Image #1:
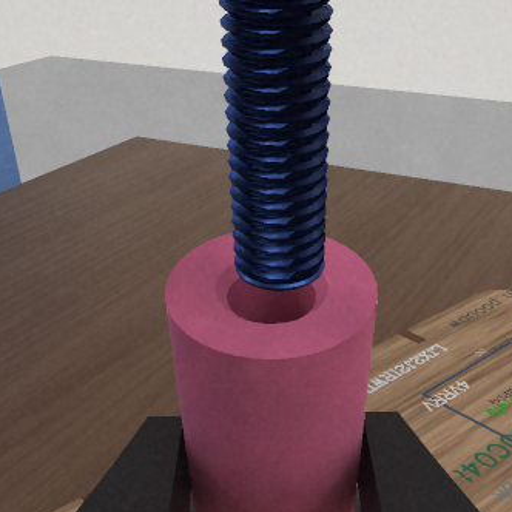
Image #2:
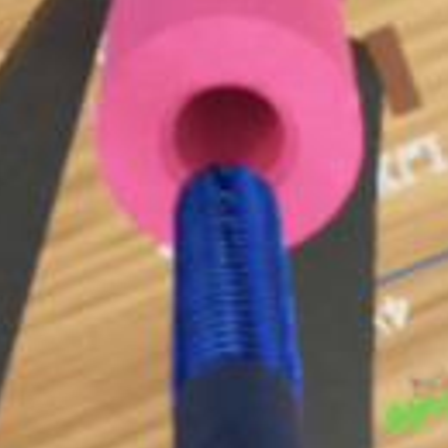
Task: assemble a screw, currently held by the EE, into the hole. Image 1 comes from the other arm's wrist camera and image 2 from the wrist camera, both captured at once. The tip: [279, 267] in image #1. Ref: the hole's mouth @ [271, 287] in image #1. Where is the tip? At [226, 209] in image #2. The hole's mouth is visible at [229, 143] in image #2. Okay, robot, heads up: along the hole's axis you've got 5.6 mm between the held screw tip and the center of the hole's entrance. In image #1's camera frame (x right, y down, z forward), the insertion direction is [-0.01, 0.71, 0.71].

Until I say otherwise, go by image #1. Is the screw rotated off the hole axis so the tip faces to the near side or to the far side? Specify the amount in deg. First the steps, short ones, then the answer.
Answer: If it were straight, the screw would be seen about 54° from end-on
It's seen about 57° from end-on
Its rear end leans 57 - 54 = 3° to the far side, so its tip points to the near side
Final answer: near side, 3 deg

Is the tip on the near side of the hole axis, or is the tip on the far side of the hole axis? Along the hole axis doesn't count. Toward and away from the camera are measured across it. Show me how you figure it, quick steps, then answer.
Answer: Image #1: tip at [279, 267], hole at [271, 287]
Image #2: tip at [226, 209], hole at [229, 143]
Let g be the gap along the axis, d the offset away from image #1's camera, and s the offset to the right in image #1
s ≈ 1.0 mm
In image #1 it looks 2.1 mm out along the axis: 0.79 g + 0.61 d = 2.1
In image #2 it looks 6.0 mm out along the axis: 0.44 g - 0.84 d + 0.3 s = 6.0
Solving: g = 5.6 mm, d = -3.8 mm
Final answer: near side

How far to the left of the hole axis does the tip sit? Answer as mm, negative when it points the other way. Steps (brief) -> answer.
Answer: Tip at [279, 267], hole at [271, 287]
Gap along the axis ≈ 5.6 mm
Pushed straight in, it lands at [279, 307]
Its miss has a component of 8.3 px right
Scale that way ≈ 8.64 px/mm
Offset = 8.3 / 8.64 = 1.0 mm
Final answer: -1.0
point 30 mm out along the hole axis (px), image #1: [267, 20]
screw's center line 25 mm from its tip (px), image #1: [276, 23]
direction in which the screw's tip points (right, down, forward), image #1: [0.00, 0.75, 0.67]
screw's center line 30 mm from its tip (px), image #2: [235, 377]
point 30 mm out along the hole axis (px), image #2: [233, 314]
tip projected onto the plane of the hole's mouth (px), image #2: [225, 181]

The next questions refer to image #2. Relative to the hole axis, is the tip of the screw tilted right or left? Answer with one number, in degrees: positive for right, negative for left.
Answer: -1

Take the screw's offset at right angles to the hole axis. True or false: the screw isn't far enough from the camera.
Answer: False

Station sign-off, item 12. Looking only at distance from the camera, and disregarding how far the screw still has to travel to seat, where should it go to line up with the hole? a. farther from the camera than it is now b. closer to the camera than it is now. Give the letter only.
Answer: b
